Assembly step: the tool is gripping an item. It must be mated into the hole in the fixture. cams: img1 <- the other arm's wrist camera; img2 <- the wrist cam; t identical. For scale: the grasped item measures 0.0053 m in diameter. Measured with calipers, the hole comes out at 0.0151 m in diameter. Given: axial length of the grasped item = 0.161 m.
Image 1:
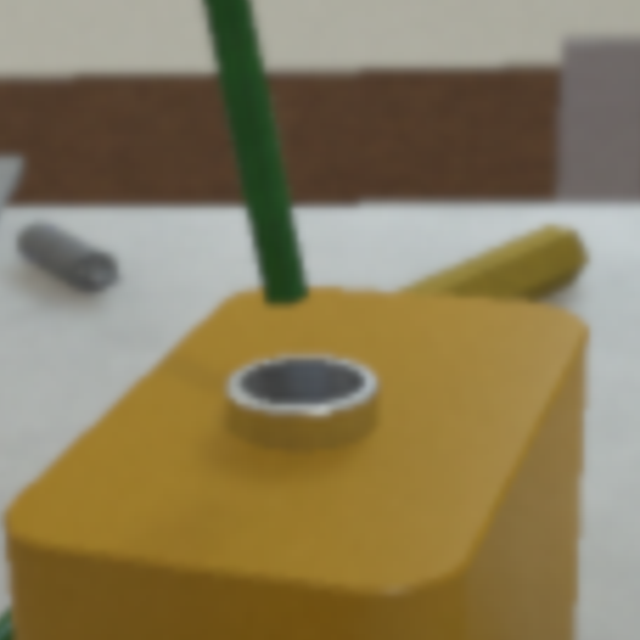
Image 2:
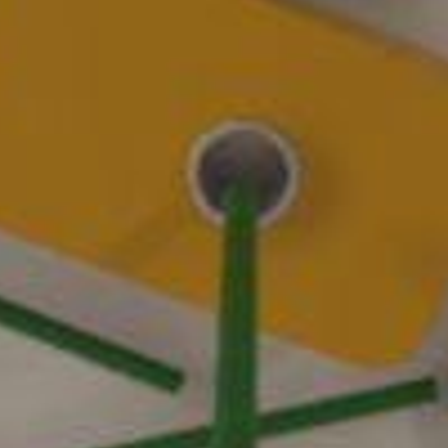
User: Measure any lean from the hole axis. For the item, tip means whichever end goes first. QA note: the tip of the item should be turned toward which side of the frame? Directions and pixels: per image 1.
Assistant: Left
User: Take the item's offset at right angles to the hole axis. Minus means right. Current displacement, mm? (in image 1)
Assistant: 1.6 mm
